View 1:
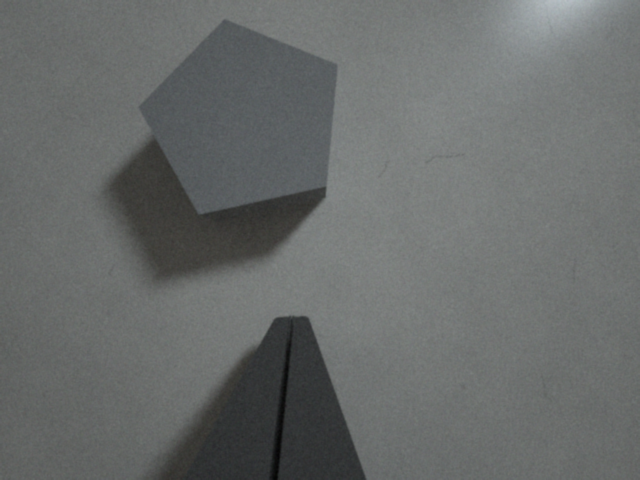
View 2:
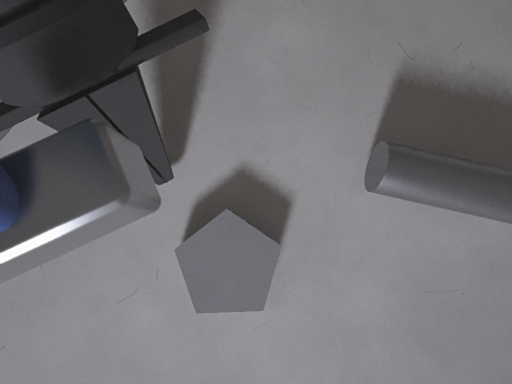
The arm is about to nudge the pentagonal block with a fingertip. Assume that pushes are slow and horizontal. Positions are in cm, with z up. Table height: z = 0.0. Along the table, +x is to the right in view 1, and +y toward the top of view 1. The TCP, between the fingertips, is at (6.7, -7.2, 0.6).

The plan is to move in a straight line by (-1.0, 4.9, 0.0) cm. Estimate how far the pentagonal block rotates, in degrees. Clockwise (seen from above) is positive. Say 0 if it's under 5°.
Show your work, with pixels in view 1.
The push goes from (292, 320) to (265, 182).
In view 1, it goes mostly up.
The center of mass is at (250, 127).
The push's line passes through the center of mass.
Pushing up, through the center of mass, slides it with almost no turn.
Answer: 0

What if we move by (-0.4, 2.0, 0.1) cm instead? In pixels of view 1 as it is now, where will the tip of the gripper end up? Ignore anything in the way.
(281, 262)

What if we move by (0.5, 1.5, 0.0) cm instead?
(306, 275)
